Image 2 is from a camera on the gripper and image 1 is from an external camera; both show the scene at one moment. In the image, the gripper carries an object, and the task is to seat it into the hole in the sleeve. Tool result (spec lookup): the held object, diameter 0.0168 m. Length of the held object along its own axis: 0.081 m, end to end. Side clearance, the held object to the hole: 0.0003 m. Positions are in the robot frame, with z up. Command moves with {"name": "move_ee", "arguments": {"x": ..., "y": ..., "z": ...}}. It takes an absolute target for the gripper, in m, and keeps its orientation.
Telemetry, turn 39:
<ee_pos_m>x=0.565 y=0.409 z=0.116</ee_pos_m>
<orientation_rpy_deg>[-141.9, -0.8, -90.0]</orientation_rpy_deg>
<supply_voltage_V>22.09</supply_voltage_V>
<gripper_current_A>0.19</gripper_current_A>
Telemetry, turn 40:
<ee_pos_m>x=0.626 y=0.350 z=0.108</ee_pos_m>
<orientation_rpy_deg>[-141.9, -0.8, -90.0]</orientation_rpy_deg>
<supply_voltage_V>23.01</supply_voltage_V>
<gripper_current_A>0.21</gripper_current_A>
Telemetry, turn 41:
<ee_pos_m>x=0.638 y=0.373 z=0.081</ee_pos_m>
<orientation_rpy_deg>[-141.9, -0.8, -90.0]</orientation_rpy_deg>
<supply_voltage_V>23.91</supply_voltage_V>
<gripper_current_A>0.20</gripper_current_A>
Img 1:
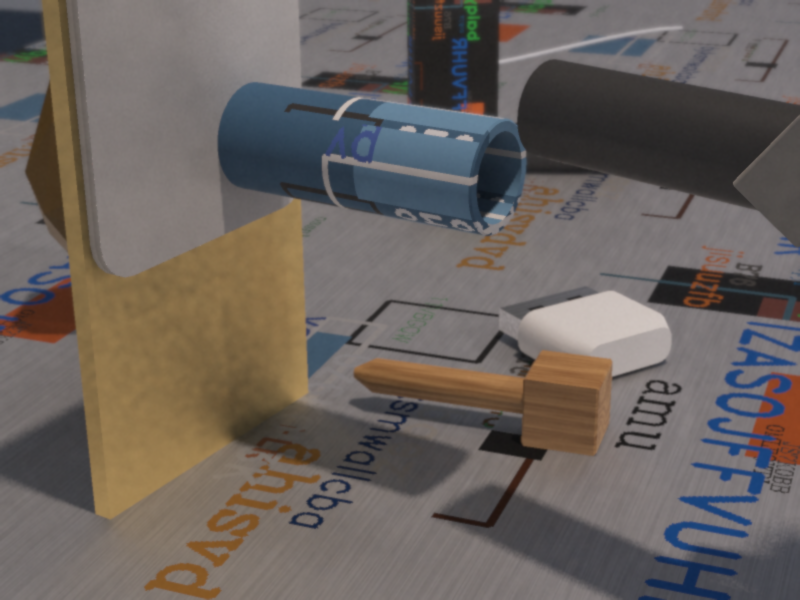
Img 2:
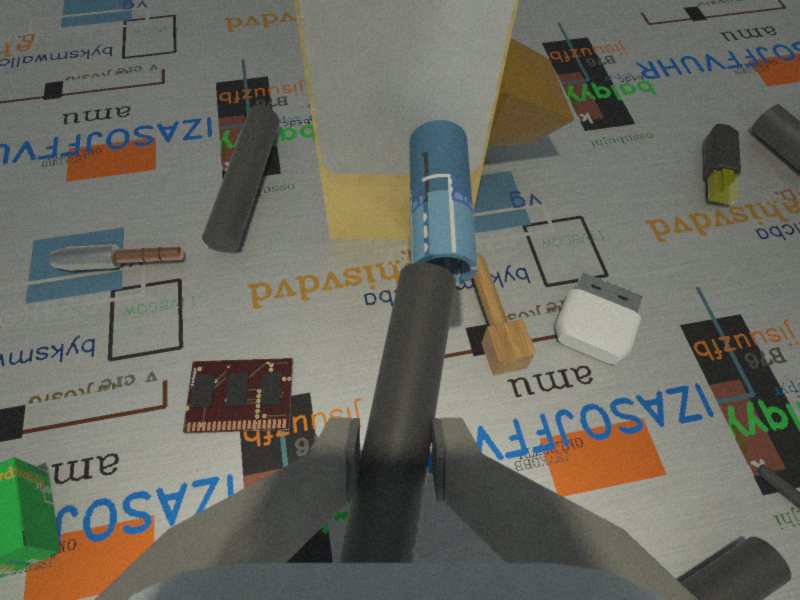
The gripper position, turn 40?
x=0.626 y=0.350 z=0.108
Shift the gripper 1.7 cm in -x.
{"name": "move_ee", "arguments": {"x": 0.621, "y": 0.373, "z": 0.081}}
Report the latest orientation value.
[-141.9, -0.8, -90.0]
